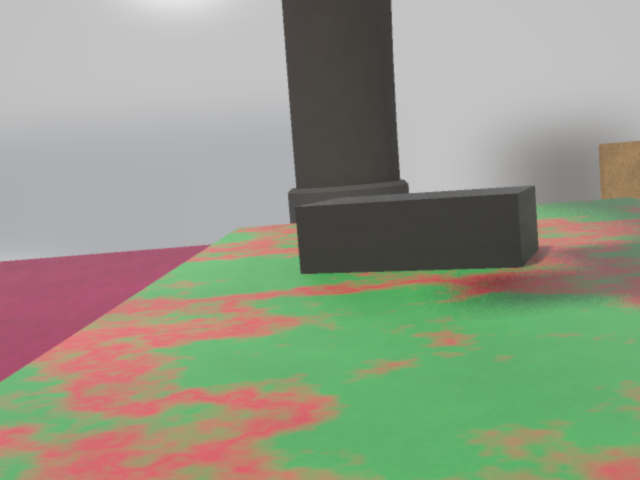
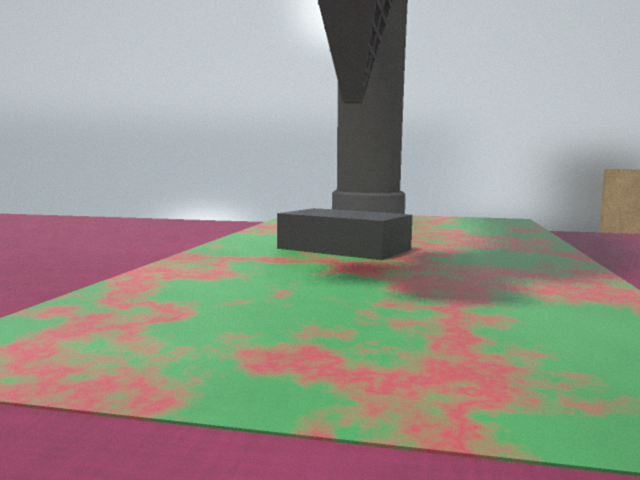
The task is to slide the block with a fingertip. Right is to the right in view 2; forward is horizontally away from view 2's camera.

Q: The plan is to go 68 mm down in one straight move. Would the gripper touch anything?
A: No.
